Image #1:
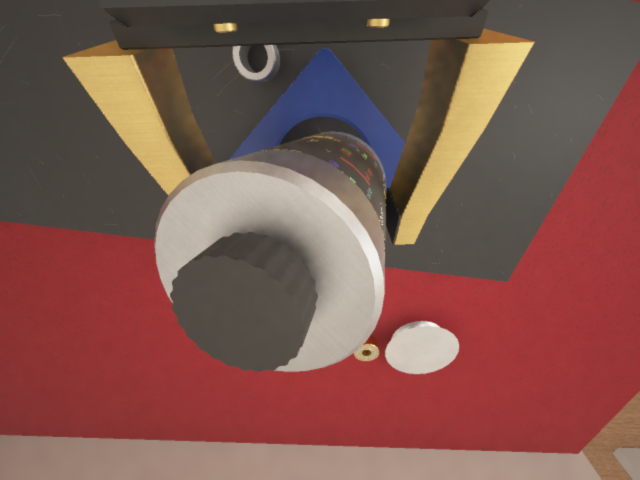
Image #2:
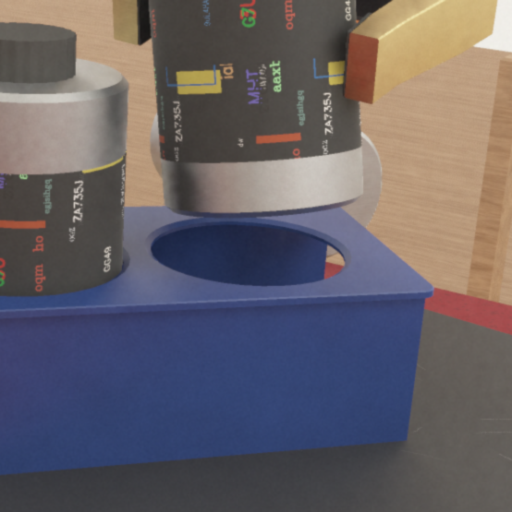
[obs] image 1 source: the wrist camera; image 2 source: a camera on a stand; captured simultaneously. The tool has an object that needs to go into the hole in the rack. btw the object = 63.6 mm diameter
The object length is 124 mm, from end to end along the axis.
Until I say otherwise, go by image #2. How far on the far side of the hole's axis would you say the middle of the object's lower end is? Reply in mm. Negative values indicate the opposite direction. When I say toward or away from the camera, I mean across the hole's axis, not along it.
-8.3
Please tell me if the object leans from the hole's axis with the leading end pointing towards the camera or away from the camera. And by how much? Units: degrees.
towards, 9 deg
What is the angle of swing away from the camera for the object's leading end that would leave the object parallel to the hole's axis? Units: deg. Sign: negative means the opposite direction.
9
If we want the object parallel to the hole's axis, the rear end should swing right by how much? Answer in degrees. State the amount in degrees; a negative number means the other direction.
8
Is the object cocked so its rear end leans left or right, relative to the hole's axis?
left
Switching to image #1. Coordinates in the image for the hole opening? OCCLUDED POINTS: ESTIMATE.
(322, 168)
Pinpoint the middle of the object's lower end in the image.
(333, 186)
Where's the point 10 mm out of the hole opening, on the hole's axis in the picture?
(322, 173)
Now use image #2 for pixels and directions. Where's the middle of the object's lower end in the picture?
(264, 202)
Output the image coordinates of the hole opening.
(248, 248)
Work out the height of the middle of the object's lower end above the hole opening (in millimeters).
18.7 mm
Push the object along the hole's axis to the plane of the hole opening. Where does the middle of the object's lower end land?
(259, 257)
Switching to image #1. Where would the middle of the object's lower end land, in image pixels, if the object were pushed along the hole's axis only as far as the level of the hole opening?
(333, 177)
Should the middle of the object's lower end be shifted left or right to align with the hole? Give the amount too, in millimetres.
left, 7.2 mm
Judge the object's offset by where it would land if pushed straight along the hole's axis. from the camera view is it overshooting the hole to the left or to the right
to the right
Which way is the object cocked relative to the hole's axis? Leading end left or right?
right
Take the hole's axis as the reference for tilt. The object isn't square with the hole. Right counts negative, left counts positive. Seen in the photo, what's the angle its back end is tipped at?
11°
